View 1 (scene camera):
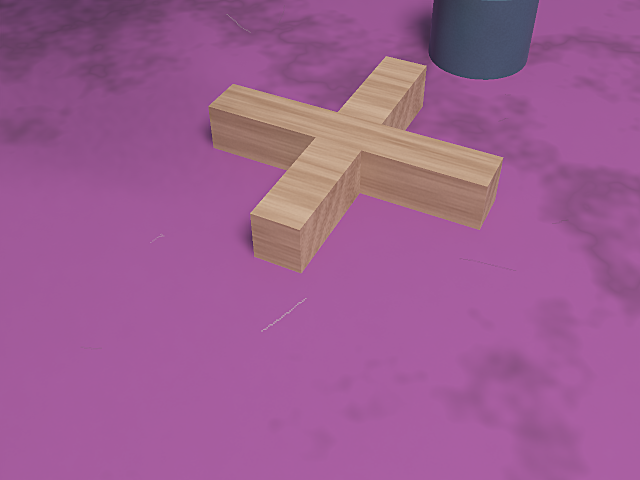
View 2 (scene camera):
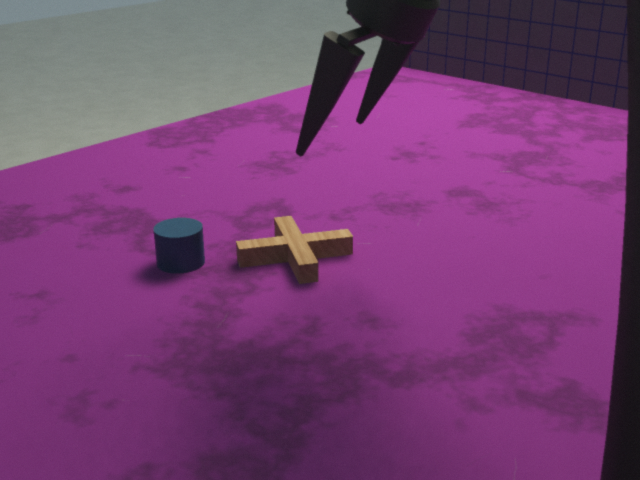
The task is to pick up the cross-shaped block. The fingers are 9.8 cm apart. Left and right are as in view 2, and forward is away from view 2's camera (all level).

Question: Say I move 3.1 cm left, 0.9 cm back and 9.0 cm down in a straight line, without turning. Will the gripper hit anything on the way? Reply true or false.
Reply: false
